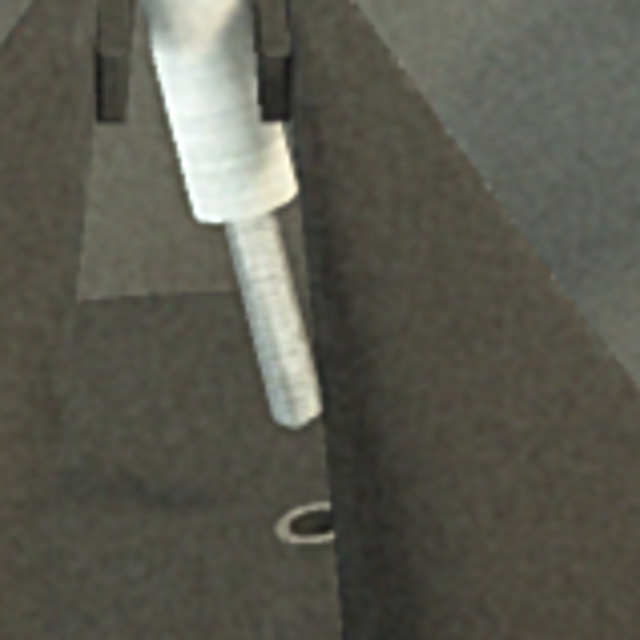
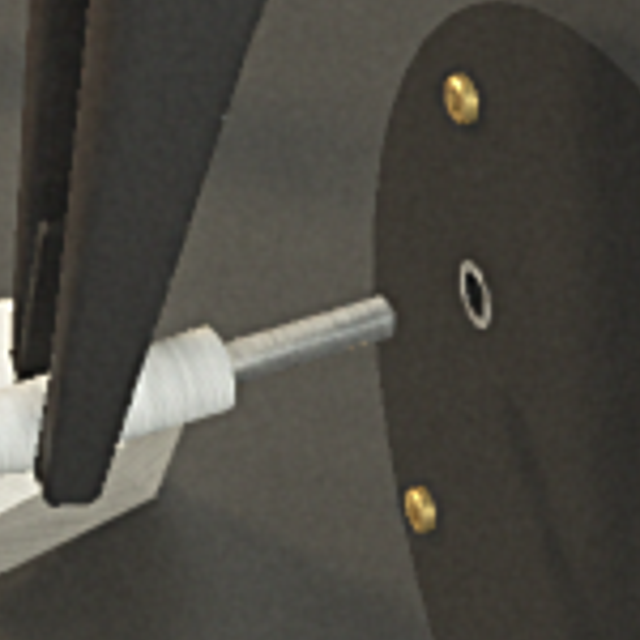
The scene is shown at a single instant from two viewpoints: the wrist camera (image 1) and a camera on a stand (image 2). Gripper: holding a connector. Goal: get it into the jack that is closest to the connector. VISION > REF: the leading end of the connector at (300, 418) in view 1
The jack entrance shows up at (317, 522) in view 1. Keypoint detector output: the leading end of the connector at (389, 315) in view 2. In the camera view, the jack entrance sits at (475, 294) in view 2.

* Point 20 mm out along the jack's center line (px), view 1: (270, 283)
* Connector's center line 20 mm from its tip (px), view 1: (239, 176)
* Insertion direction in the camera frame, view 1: [0.19, 0.96, 0.21]
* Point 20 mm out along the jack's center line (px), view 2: (280, 345)
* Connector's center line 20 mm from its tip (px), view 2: (197, 374)
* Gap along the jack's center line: 8.8 mm
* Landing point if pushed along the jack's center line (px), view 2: (474, 293)
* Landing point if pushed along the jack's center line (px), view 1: (320, 522)

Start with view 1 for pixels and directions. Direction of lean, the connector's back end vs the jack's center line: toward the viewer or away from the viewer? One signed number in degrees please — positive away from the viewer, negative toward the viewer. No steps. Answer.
0

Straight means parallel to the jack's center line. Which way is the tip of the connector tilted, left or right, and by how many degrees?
Right, 3 degrees

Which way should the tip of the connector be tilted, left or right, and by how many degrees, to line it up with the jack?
Left, 3 degrees

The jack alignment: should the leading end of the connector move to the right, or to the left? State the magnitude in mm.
0.2 mm left
